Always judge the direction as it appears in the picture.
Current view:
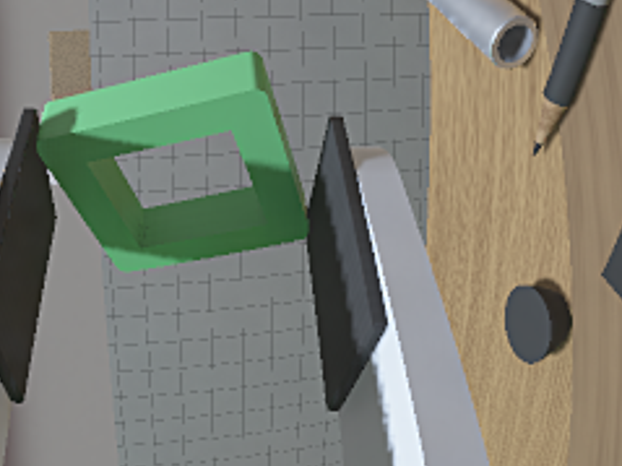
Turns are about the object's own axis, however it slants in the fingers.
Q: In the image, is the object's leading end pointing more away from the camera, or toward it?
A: Away
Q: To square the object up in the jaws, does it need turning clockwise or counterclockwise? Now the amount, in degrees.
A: Clockwise, 20°
